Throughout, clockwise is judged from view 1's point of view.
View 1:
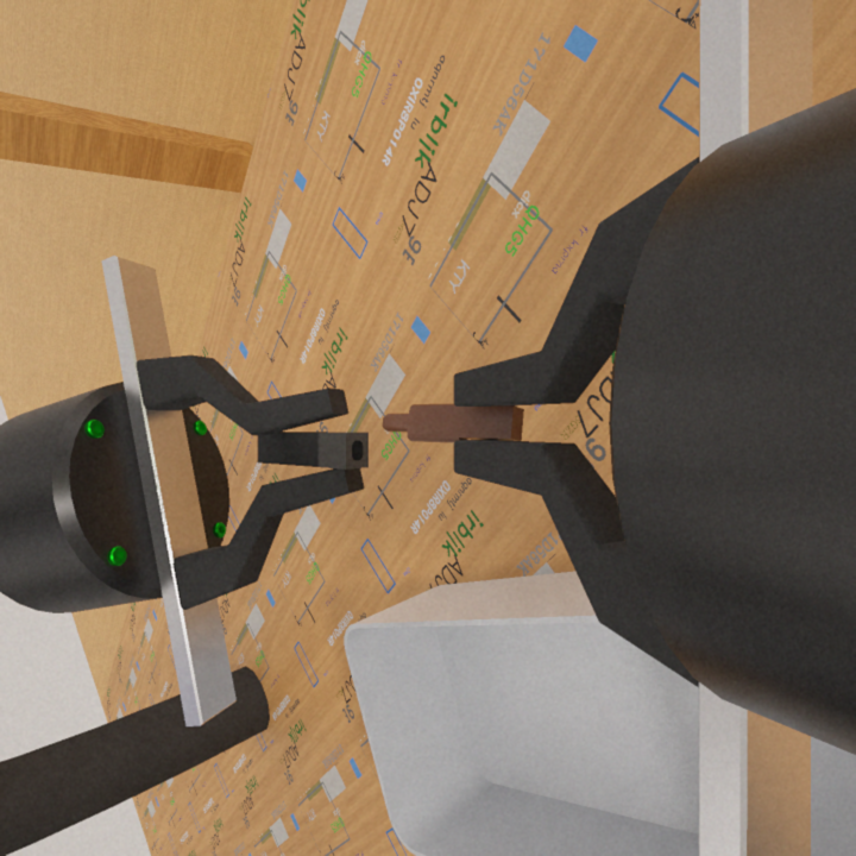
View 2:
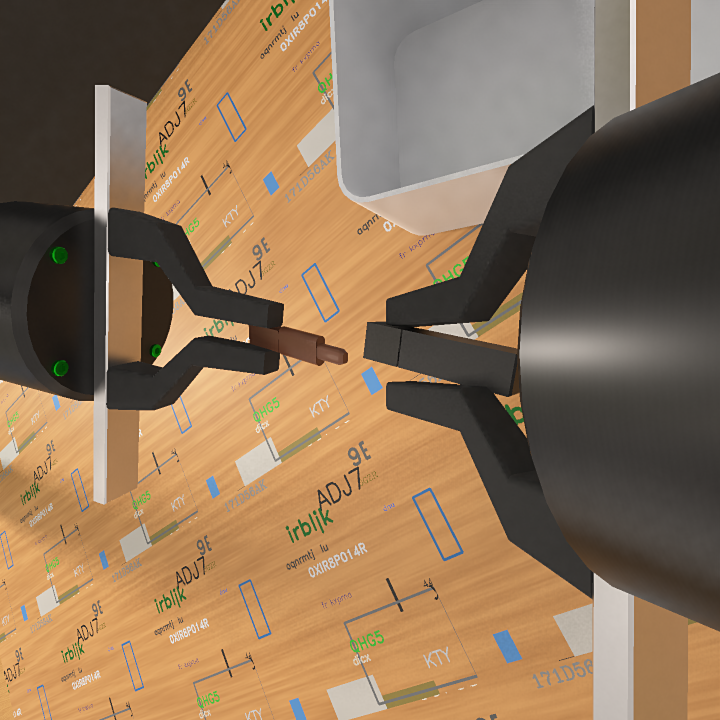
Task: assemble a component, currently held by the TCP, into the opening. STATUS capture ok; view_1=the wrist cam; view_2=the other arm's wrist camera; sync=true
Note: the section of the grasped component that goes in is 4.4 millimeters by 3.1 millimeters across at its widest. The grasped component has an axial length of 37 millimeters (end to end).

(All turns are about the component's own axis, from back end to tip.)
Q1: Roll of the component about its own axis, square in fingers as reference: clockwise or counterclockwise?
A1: Clockwise
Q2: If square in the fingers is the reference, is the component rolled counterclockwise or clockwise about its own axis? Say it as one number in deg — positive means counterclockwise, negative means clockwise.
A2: -8
